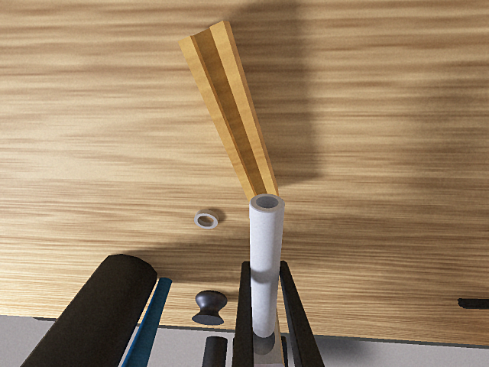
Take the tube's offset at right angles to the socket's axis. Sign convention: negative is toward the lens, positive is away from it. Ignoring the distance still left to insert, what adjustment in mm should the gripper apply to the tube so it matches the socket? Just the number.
-1.7
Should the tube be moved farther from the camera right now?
No
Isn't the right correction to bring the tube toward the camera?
Yes
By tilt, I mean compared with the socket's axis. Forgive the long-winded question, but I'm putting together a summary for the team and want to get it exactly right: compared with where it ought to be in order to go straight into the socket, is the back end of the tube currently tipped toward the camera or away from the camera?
Away
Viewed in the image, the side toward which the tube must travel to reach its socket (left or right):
Left
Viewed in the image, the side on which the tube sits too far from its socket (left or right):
Right
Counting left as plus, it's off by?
-1.1 mm
